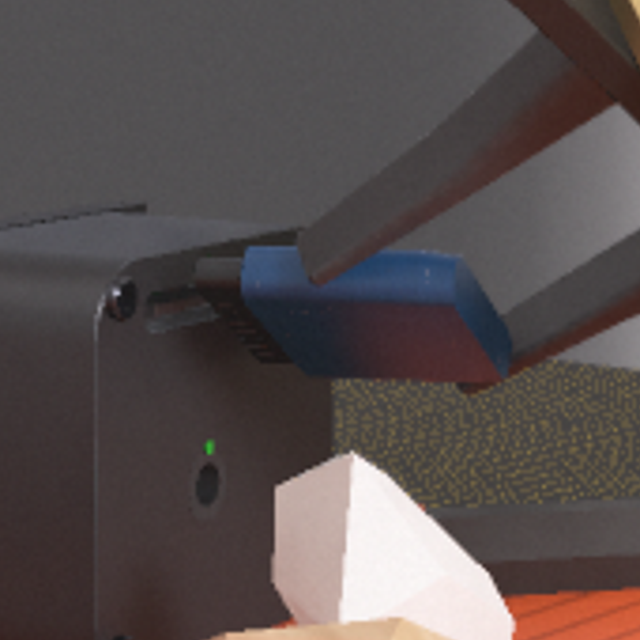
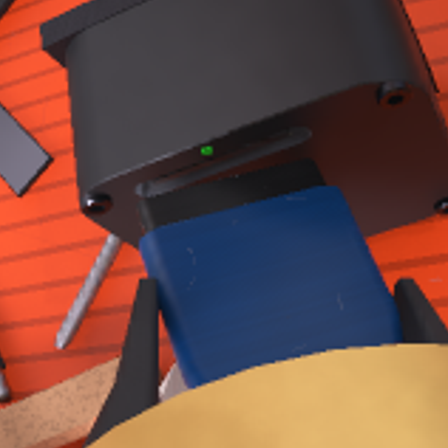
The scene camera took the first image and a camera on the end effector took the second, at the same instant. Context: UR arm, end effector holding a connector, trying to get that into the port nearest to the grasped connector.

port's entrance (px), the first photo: [207, 300]
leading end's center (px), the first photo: [230, 311]
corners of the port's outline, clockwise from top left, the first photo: [144, 294], [266, 268], [266, 306], [144, 335]
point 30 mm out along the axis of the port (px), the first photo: [381, 315]
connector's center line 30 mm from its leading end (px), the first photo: [419, 317]
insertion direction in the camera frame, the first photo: [-0.91, -0.07, 0.41]
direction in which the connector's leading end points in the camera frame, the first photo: [-0.97, -0.03, 0.23]
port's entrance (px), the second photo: [220, 163]
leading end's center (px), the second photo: [227, 184]
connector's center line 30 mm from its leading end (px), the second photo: [285, 326]
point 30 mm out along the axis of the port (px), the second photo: [248, 315]
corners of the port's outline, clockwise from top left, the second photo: [129, 187], [303, 123], [314, 138], [145, 199]
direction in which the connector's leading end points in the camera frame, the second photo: [-0.29, -0.83, 0.48]
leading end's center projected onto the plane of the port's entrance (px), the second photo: [223, 166]
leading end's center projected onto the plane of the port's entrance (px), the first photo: [207, 309]
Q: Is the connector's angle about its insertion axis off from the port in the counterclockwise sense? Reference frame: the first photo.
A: No.
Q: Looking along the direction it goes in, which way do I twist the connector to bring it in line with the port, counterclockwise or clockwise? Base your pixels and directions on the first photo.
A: Twist it 28.8° counterclockwise.
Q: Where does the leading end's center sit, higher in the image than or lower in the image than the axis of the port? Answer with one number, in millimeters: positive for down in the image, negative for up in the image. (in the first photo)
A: 1.3
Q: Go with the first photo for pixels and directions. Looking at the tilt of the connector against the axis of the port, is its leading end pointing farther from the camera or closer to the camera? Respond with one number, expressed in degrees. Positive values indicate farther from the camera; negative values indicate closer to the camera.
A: -10.8
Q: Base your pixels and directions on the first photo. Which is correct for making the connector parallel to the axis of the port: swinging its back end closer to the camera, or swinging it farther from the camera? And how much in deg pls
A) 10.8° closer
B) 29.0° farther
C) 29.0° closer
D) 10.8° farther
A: A
